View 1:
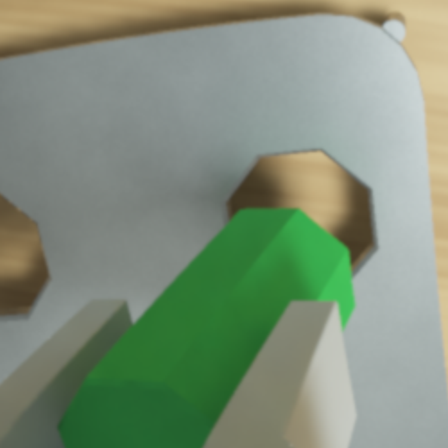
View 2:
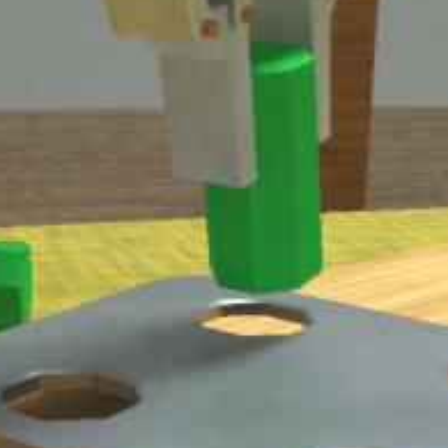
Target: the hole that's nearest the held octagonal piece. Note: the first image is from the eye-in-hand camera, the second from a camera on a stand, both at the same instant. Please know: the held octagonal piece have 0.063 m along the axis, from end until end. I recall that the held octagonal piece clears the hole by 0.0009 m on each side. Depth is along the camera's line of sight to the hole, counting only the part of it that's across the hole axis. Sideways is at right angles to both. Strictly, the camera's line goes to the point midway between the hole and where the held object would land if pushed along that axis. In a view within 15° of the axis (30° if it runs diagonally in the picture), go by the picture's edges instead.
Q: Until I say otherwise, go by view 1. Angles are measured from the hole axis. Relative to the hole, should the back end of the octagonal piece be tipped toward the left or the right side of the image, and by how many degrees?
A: Toward the right side, 10 degrees
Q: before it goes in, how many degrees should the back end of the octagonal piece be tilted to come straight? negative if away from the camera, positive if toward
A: +5°
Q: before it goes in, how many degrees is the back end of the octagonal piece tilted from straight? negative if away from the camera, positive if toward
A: -5°
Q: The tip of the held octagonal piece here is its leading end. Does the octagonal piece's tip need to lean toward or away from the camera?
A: It needs to lean away from the camera.
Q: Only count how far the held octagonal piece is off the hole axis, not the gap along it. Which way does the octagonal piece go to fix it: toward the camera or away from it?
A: Toward the camera, 5.5 mm.
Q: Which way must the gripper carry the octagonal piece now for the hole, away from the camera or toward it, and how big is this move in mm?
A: Toward the camera, 5.5 mm.
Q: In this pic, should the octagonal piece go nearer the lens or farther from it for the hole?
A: Nearer
